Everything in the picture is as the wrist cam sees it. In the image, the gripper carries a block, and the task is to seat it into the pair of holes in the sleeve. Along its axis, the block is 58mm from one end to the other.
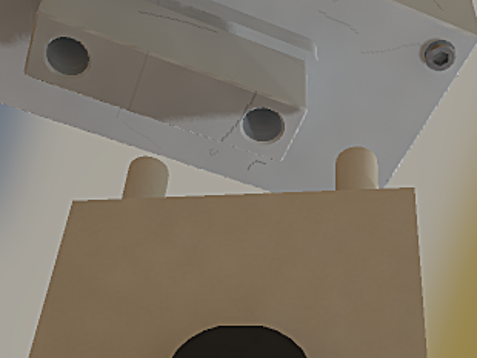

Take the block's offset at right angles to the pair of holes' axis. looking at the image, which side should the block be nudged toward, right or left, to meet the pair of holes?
left
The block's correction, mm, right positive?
-15 mm
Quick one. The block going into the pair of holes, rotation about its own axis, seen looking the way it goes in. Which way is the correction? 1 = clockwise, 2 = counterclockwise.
1
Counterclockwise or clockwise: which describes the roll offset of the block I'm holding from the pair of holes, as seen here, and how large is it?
Counterclockwise, 28°.
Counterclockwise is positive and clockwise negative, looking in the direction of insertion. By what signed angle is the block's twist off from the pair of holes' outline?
+28°
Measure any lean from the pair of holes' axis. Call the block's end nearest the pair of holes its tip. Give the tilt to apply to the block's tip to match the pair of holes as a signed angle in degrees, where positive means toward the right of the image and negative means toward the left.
-2°
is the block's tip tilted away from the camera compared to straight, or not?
no
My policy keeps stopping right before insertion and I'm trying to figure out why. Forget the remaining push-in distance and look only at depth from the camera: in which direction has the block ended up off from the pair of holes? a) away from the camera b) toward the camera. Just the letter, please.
a
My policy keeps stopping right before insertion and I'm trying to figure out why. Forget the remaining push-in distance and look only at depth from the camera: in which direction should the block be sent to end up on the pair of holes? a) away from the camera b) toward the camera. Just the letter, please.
b
